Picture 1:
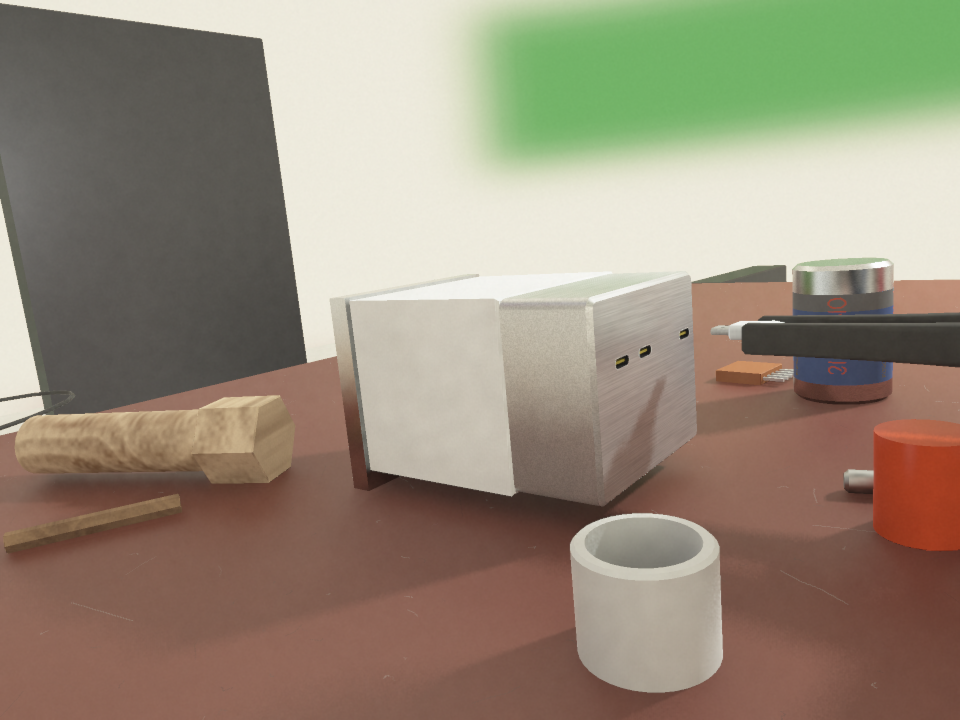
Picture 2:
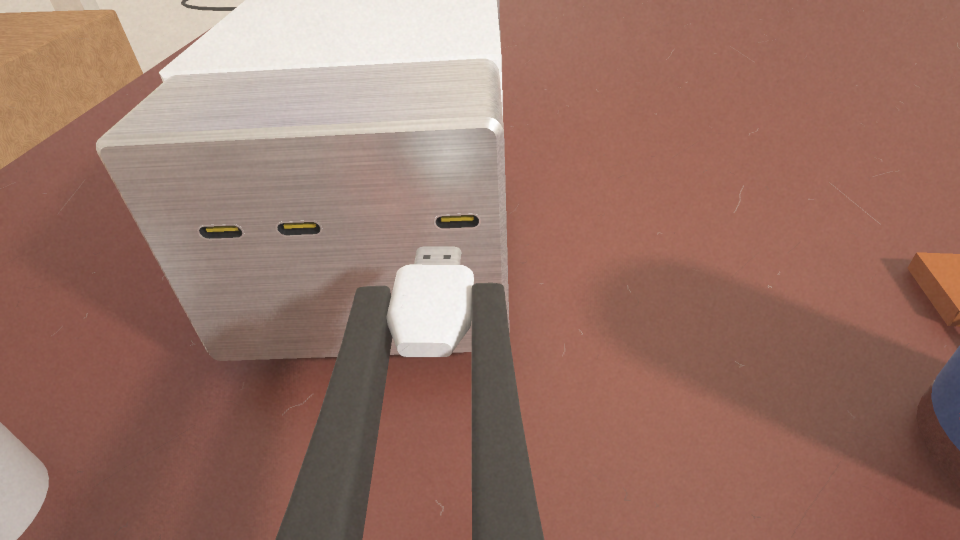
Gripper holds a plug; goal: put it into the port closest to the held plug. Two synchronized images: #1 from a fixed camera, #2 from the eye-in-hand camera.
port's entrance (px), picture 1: (684, 333)
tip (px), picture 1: (714, 330)
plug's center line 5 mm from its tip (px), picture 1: (729, 330)
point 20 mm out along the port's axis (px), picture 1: (741, 334)
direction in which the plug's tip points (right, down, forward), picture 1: [-0.77, -0.03, 0.63]
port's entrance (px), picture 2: (457, 221)
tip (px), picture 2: (439, 251)
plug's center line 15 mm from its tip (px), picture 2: (430, 306)
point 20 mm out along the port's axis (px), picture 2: (453, 286)
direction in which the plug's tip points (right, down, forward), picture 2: [0.03, -0.63, 0.77]
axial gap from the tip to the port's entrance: 12.1 mm
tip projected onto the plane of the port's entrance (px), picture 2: (442, 214)
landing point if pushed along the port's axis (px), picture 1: (680, 329)
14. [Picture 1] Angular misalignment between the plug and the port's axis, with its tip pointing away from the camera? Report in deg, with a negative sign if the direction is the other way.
2
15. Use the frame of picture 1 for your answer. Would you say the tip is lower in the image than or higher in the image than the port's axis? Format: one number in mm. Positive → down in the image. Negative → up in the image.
-1.4
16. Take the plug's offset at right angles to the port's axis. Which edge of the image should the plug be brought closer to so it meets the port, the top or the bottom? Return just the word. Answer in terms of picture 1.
bottom
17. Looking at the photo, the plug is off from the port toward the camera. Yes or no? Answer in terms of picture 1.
Yes
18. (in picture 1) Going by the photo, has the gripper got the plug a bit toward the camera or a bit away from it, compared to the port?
A bit toward the camera, 3.2 mm.
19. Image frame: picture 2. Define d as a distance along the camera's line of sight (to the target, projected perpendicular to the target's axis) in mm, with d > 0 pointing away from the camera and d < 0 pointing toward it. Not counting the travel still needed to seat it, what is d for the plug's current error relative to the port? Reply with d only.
-1.5
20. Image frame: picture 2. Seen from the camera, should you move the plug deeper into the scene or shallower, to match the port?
Deeper
